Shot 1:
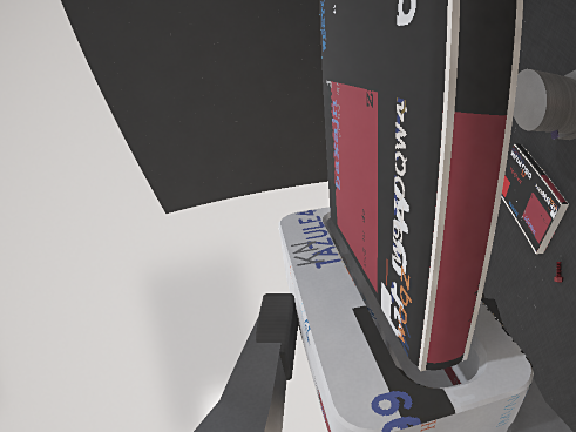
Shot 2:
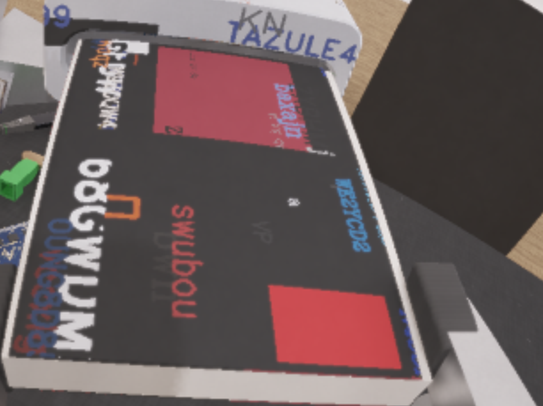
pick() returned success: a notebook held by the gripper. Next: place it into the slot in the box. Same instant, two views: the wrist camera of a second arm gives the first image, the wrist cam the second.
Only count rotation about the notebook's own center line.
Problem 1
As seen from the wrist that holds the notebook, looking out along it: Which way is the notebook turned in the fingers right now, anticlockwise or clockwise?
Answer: clockwise
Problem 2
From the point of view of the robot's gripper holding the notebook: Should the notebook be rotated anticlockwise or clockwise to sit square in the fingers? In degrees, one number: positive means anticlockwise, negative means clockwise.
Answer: 7
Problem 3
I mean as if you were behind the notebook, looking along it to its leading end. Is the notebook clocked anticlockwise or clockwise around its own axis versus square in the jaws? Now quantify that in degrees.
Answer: 7 deg clockwise
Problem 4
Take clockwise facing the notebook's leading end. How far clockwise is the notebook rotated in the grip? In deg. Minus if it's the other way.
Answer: -7
